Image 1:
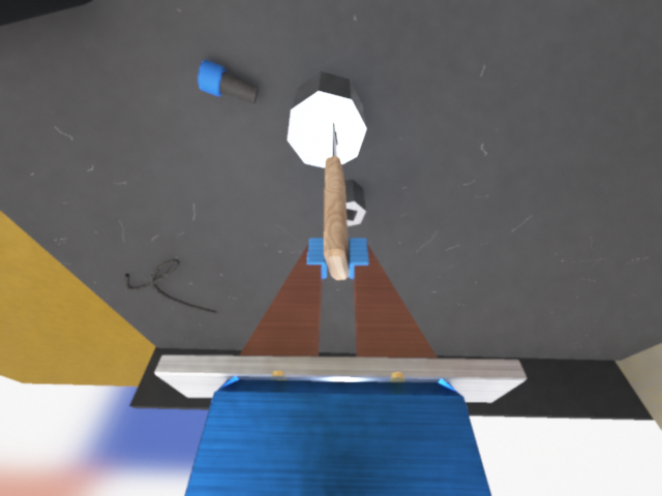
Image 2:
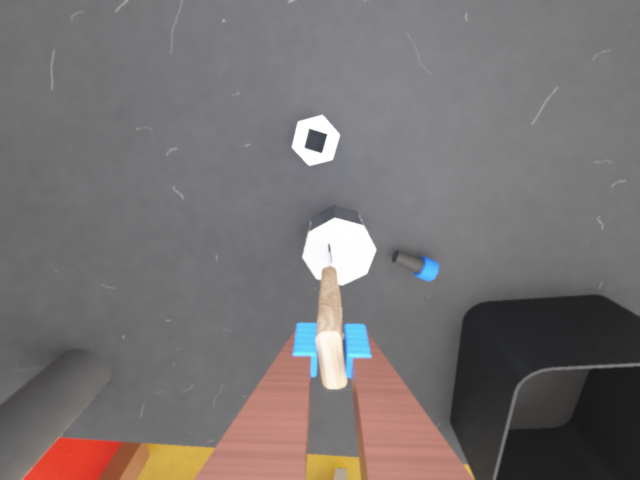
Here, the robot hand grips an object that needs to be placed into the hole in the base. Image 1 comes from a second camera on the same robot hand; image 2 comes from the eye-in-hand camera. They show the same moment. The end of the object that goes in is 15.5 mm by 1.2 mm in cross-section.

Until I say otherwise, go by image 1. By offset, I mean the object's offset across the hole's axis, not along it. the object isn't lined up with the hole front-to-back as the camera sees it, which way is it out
forward, toward the camera

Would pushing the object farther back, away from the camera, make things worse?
No

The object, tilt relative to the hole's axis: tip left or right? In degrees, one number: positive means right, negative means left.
-1

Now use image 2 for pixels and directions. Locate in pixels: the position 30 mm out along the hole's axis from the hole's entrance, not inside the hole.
(330, 273)

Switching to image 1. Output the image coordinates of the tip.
(334, 134)

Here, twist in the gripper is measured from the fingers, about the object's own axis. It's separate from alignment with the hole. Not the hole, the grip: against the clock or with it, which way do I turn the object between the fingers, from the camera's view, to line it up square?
with

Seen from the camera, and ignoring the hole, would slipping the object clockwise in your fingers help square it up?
Yes

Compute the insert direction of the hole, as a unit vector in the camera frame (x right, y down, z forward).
[0.01, -0.75, 0.66]

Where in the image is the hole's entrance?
(335, 134)

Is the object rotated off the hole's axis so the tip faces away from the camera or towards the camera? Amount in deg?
6 deg towards

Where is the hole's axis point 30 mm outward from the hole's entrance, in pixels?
(335, 157)

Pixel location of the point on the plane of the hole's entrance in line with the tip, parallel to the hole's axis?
(334, 129)

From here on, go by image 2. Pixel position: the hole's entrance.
(330, 253)

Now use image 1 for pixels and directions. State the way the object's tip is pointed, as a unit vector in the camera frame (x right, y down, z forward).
[-0.01, -0.81, 0.58]

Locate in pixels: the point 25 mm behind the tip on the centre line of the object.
(335, 158)

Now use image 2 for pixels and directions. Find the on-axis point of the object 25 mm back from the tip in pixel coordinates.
(331, 275)

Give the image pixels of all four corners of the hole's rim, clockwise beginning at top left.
(327, 243), (330, 243), (332, 263), (329, 263)

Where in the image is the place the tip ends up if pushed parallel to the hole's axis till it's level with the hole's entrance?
(330, 257)

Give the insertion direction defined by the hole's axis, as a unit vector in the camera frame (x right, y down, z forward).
[0.02, -0.37, 0.93]

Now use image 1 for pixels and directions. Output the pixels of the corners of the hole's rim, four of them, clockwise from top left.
(332, 122), (335, 121), (338, 145), (335, 145)

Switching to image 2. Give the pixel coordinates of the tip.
(330, 261)
